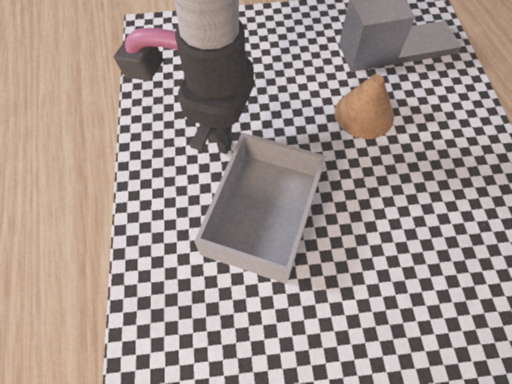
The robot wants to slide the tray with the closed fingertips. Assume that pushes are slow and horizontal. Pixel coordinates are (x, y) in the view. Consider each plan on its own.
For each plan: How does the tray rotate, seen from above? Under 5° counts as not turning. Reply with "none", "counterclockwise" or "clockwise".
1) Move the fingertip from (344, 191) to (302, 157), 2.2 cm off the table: counterclockwise
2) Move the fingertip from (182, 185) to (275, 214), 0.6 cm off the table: none
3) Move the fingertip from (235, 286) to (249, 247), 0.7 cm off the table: none
